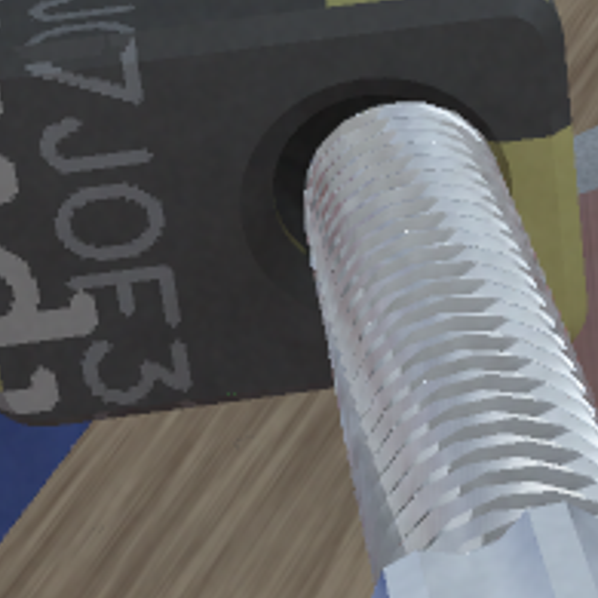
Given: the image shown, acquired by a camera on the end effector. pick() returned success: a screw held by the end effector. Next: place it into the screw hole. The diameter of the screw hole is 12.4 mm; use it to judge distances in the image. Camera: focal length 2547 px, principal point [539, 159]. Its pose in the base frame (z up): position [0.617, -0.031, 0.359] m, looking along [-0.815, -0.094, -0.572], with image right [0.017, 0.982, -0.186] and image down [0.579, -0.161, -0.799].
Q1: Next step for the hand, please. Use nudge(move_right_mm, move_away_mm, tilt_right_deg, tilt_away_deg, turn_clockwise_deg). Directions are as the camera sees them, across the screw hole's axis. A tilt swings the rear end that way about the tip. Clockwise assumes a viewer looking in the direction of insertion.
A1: nudge(-1.5, 1.3, -2, 6, 0)

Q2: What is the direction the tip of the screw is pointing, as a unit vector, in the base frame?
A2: [-0.95, -0.19, -0.24]

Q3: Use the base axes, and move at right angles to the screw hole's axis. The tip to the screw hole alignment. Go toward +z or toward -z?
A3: -z

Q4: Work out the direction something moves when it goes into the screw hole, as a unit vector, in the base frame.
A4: [-0.98, -0.14, -0.14]

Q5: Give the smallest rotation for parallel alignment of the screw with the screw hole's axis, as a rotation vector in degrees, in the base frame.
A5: [0, 6, -3]

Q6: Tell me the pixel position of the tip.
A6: [400, 191]

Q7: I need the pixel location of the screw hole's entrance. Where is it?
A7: [377, 202]

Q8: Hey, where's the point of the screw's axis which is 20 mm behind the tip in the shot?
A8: [440, 323]

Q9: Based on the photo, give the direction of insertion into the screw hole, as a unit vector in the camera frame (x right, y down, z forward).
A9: [-0.12, -0.43, 0.89]

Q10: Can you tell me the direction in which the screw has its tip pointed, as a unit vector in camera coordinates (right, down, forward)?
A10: [-0.15, -0.33, 0.93]

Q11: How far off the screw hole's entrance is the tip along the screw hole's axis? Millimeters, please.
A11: 2 mm

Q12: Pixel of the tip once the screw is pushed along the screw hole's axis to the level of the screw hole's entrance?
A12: [398, 179]
